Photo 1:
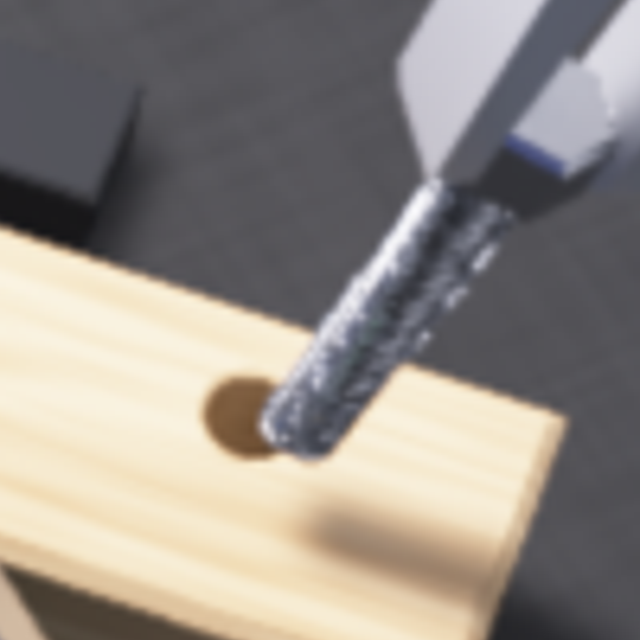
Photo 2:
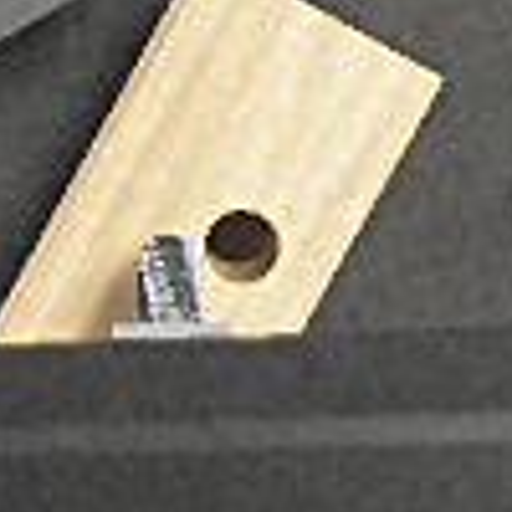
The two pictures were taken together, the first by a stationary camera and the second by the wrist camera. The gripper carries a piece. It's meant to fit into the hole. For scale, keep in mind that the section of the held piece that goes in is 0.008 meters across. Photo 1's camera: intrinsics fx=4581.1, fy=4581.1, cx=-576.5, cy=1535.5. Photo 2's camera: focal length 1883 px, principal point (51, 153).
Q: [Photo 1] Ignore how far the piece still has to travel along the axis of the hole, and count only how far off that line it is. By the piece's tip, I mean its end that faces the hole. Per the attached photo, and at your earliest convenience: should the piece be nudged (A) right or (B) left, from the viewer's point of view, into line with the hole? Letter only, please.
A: B
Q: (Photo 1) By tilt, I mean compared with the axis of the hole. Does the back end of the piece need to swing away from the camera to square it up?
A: No
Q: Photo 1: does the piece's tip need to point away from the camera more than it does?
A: yes
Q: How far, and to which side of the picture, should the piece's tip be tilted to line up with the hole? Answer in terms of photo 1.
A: 15° to the right
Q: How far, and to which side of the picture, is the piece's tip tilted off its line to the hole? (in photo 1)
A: 15° to the left
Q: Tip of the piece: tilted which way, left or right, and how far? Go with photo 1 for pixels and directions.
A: 15° to the left
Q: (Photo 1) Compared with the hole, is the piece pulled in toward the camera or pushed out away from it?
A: Pulled in
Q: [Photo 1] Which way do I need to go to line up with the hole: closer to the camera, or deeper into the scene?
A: Deeper into the scene.
